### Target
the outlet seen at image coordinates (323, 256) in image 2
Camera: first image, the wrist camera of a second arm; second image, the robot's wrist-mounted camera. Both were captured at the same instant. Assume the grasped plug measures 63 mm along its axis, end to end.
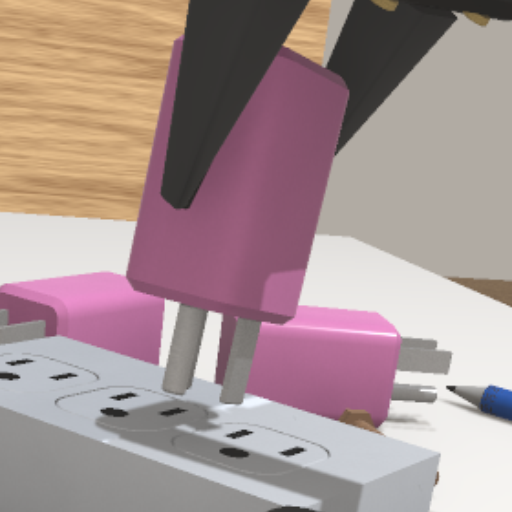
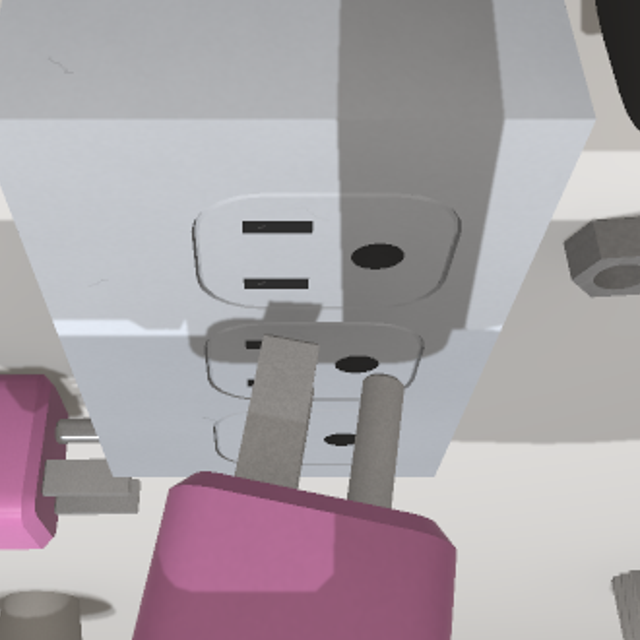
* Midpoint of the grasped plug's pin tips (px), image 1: (190, 394)
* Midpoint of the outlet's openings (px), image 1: (251, 447)
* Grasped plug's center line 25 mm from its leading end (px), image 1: (219, 264)
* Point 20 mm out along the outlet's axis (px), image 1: (265, 344)
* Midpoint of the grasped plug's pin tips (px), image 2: (333, 370)
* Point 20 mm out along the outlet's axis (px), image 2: (332, 442)
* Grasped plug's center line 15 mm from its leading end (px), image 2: (312, 504)
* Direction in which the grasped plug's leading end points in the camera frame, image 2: [0.20, -0.77, 0.61]
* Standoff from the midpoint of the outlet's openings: 6.9 mm
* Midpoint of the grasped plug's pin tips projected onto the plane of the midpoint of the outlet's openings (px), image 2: (331, 315)
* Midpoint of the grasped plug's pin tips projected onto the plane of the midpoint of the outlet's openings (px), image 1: (186, 428)

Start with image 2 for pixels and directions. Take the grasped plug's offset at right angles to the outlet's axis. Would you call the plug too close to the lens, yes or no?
No

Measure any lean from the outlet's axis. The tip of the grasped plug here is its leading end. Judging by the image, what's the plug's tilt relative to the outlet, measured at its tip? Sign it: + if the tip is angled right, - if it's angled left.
11°

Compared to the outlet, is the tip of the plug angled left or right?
Right.
